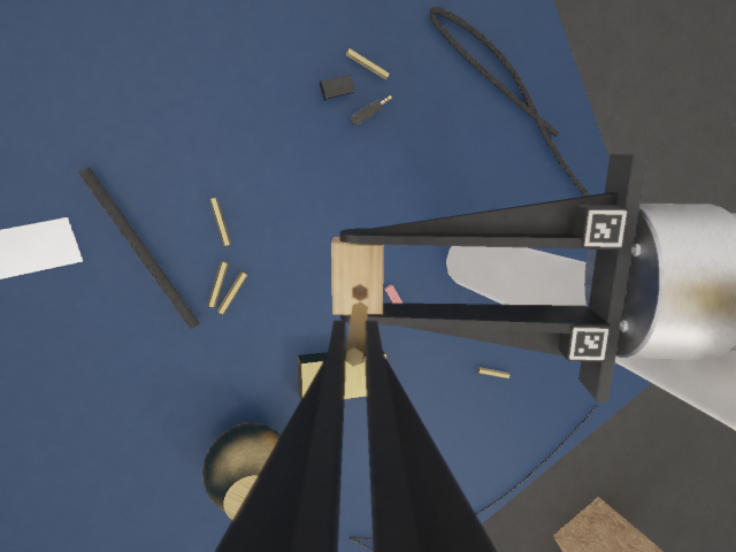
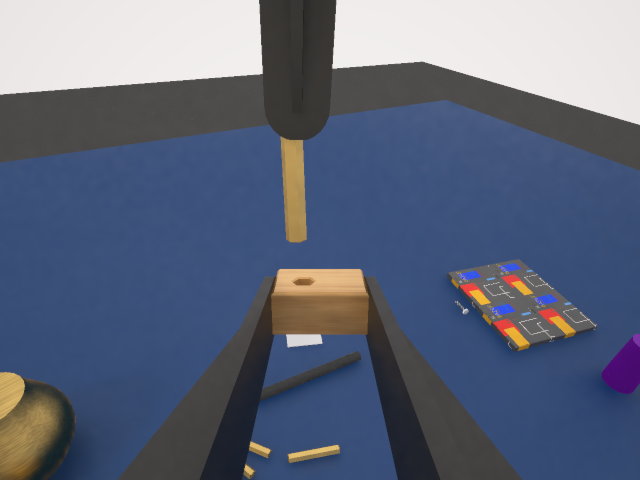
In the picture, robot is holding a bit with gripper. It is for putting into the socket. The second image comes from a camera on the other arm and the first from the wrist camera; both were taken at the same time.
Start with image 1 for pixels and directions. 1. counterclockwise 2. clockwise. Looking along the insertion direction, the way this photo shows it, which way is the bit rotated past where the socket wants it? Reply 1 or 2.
2
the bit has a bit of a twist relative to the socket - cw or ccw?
cw
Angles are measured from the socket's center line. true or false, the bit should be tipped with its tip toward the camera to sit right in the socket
false
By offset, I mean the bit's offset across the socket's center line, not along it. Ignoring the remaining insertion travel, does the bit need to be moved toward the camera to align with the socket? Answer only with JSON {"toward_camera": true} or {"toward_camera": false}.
{"toward_camera": true}
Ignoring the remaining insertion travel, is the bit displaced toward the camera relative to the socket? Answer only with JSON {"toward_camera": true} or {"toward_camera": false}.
{"toward_camera": false}
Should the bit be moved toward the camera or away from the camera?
toward the camera
